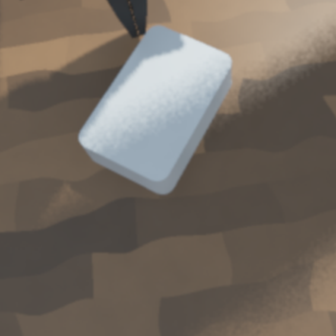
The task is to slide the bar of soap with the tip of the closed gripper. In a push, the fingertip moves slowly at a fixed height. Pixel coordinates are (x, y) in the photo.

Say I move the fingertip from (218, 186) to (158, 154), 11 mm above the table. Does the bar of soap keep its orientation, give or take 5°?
No.
